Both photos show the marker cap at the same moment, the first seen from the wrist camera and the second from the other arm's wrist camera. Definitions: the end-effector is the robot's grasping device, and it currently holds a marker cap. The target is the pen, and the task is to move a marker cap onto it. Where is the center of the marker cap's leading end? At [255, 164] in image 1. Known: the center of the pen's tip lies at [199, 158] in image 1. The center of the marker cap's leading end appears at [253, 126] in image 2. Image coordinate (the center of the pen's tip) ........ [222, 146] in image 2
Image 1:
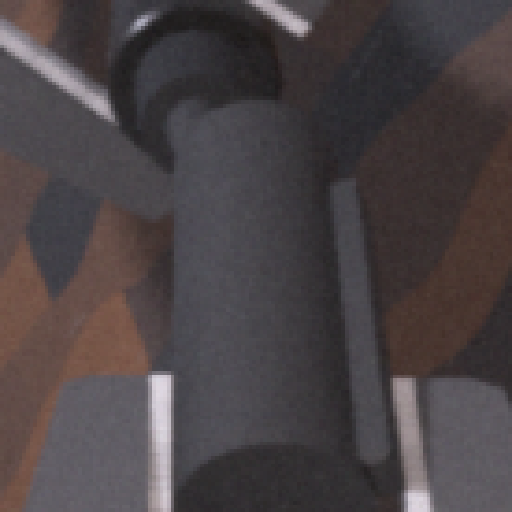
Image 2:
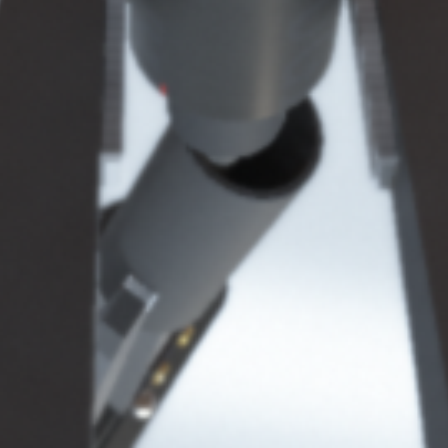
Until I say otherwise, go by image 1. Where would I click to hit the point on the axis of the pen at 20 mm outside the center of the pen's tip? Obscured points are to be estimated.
[204, 240]
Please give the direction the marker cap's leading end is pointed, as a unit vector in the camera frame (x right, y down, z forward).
[0.00, -0.59, 0.81]
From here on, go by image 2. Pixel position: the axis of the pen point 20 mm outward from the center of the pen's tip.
[214, 237]
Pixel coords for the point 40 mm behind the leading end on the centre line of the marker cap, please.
[167, 251]
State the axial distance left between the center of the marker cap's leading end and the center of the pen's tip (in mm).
3 mm
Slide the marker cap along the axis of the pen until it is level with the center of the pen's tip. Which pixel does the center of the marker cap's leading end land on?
[255, 110]
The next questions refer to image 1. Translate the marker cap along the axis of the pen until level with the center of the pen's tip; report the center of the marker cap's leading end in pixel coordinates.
[254, 152]
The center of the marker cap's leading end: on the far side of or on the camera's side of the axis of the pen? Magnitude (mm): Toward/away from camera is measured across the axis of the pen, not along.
0 mm
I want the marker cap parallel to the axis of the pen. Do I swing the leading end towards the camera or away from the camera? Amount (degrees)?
Away, 14°
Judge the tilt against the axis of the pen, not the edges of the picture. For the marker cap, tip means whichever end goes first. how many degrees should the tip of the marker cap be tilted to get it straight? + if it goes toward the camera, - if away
-14°
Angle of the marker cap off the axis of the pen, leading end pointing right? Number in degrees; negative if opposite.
3
